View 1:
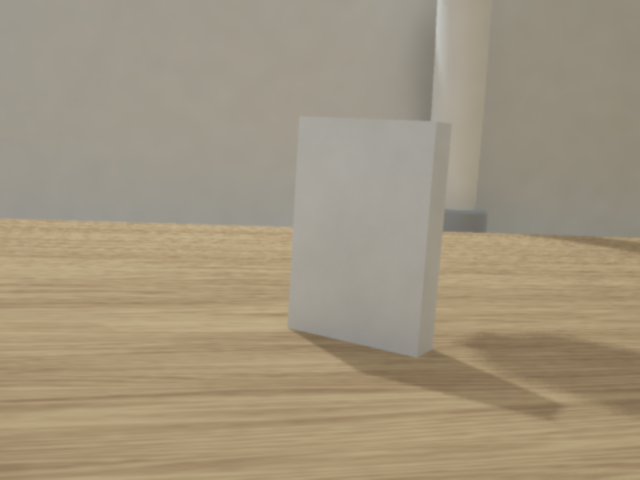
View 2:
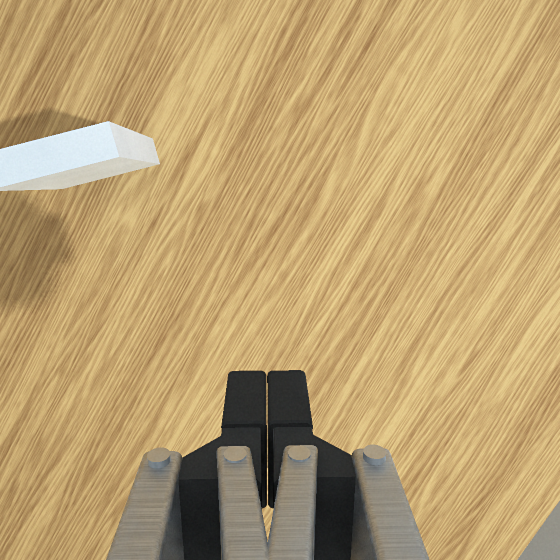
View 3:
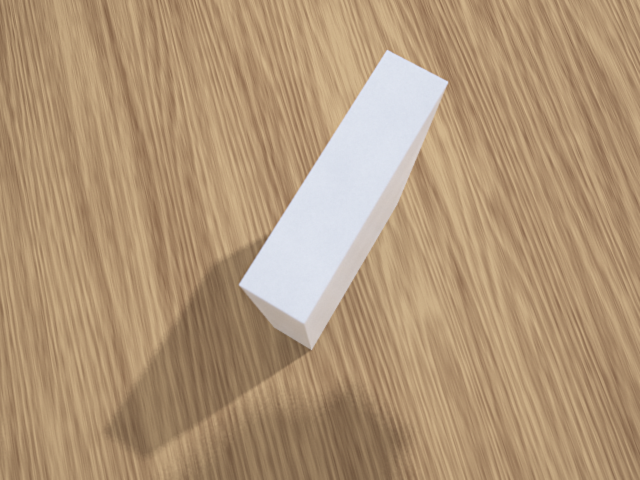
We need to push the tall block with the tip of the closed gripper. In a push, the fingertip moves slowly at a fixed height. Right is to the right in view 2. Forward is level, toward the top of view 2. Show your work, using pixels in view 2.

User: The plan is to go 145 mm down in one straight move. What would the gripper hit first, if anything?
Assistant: Path of the gripper's tip: (267, 409) to (266, 297)
Height above the table: 216 mm to 71 mm
Nothing is in the way.
Answer: Nothing
